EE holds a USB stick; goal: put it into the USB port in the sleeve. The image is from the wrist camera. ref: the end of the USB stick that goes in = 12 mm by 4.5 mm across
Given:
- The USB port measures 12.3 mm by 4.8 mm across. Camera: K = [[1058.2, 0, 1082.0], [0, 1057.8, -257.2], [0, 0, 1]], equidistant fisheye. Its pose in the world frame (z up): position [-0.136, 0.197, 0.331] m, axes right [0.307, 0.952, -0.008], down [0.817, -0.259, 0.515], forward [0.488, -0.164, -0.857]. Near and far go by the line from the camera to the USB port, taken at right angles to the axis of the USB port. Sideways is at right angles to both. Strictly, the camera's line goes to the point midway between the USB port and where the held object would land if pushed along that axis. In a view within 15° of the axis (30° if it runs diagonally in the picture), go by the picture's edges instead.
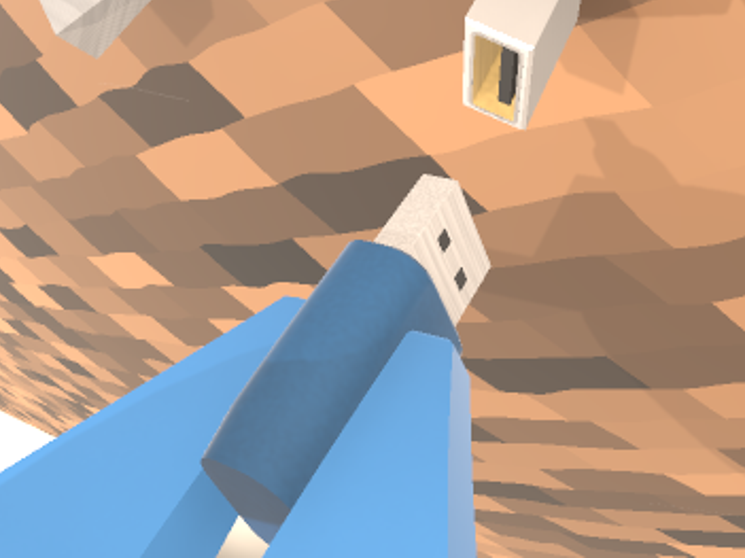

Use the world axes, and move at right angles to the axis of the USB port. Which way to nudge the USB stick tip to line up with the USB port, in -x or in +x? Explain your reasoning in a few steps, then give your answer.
Move right ≈ -2.8 mm, along [0.82, 0.57, 0.00]
Move away from the camera ≈ -13.6 mm, along [0.57, -0.82, 0.00]
x: -2.8 × 0.82 + -13.6 × 0.57 = -10.0 mm
Answer: -x
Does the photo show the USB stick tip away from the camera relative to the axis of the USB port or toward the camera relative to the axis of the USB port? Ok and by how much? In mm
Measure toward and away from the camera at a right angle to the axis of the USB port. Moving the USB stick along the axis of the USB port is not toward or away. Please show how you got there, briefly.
Leading end at (458, 220), USB port at (494, 79)
Gap along the axis ≈ 9.6 mm
Pushed straight in, it lands at (490, 150)
Its miss has a component of 63.7 px away from the camera
Scale that way ≈ 4.69 px/mm
Offset = 63.7 / 4.69 = 13.6 mm
Answer: away, 13.6 mm
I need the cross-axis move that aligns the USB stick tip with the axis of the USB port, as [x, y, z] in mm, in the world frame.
[-10.0, 9.5, 0.0]
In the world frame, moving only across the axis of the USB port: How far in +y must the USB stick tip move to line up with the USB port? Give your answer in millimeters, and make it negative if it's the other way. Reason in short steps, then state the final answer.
Move right ≈ -2.8 mm, along [0.82, 0.57, 0.00]
Move away from the camera ≈ -13.6 mm, along [0.57, -0.82, 0.00]
y: -2.8 × 0.57 + -13.6 × -0.82 = 9.6 mm
Answer: 9.6
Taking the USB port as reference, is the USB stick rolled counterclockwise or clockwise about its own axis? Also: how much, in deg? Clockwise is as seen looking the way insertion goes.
counterclockwise, 25°
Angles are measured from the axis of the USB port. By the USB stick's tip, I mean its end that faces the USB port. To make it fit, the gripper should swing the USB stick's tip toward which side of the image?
Left
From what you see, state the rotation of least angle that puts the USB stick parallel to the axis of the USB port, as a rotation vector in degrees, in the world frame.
[5, 13, 0]
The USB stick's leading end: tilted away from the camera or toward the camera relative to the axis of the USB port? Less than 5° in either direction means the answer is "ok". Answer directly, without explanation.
away
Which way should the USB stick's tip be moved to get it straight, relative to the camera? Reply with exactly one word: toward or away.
toward
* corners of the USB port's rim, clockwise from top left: (475, 33), (519, 53), (513, 121), (472, 103)
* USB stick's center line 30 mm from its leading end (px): (320, 434)
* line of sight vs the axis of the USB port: 58°
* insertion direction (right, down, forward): [0.01, -0.51, 0.86]
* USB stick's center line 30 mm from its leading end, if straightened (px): (354, 474)
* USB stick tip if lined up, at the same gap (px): (457, 154)
